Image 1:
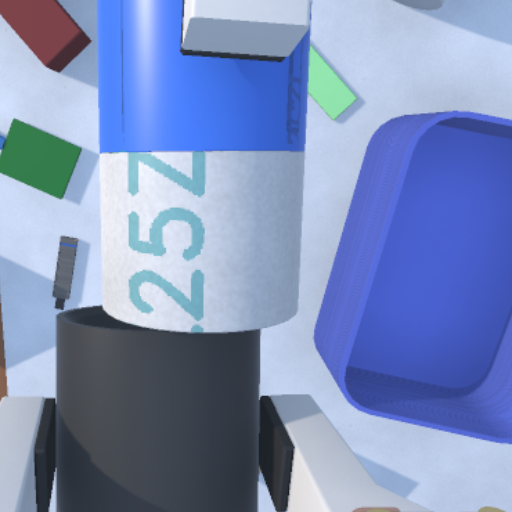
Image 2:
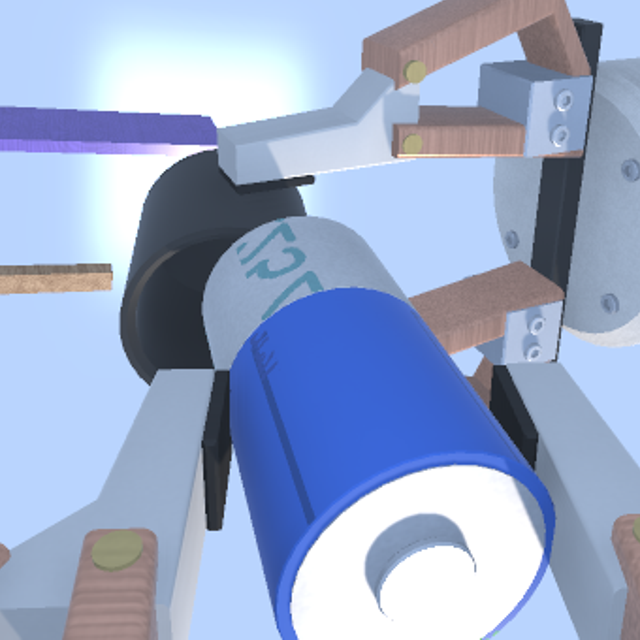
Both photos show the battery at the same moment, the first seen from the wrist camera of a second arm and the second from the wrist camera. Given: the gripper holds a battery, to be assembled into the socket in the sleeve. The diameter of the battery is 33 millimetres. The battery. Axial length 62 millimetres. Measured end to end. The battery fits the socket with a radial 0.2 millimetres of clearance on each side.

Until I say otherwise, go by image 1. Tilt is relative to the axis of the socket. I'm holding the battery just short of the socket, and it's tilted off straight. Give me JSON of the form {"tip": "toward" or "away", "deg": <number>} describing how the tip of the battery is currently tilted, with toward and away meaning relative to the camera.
{"tip": "away", "deg": 8}
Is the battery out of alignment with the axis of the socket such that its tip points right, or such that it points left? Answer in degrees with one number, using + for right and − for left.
0
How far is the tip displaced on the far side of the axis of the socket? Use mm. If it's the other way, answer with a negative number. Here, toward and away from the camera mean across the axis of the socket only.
-11.2
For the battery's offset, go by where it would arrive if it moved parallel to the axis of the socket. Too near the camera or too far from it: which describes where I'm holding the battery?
Too near the camera.
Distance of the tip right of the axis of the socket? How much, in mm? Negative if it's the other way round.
7.4
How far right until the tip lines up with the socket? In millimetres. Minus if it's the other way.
-7.4
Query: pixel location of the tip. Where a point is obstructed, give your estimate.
(198, 305)
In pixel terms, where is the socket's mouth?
(157, 315)
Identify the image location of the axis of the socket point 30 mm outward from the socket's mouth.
(158, 158)
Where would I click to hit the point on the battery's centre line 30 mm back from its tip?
(200, 126)
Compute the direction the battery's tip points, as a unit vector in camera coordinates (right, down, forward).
[0.01, 0.98, 0.18]
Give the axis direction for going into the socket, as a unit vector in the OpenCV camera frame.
[0.00, 1.00, 0.04]
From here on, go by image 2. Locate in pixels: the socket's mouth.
(228, 323)
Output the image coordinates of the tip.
(294, 299)
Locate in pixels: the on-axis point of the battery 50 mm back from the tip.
(389, 502)
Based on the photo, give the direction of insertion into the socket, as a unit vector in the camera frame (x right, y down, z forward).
[-0.15, -0.36, 0.92]
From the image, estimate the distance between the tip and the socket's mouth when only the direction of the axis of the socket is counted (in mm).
3.2 mm
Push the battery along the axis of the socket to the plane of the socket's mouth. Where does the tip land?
(292, 290)
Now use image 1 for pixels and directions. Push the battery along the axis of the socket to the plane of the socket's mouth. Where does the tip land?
(198, 324)
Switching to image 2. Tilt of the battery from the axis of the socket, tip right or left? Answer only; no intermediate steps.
Left
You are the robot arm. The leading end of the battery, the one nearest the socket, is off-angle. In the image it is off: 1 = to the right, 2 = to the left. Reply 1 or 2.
2
